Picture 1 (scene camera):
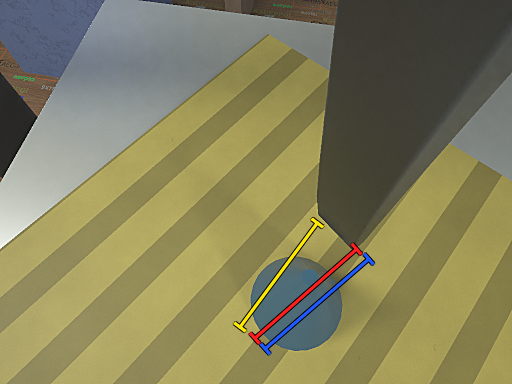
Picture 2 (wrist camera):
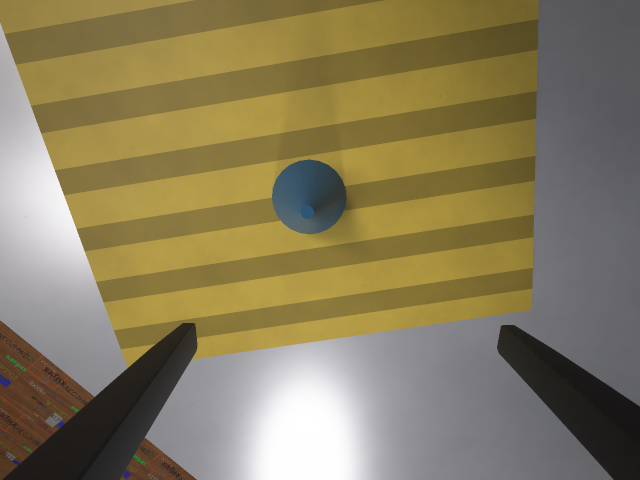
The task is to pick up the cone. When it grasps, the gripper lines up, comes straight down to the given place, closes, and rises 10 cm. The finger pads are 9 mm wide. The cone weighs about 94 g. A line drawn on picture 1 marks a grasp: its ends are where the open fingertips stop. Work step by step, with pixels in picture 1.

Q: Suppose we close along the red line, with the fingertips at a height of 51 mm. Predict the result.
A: Open fingertips: (254, 338) and (356, 249)
Way in: clear.
The fingers overlap it by 22 mm from their tips.
Width at the pads: 26 mm
Once gripped, the pads press on it about 25° from head-on.
Weight: about 94 g
Center of mass: (299, 295), 4 mm horizontally from the middle of where it's gripped
The pads can hold that.
Answer: It's held firmly, and lifts cleanly.
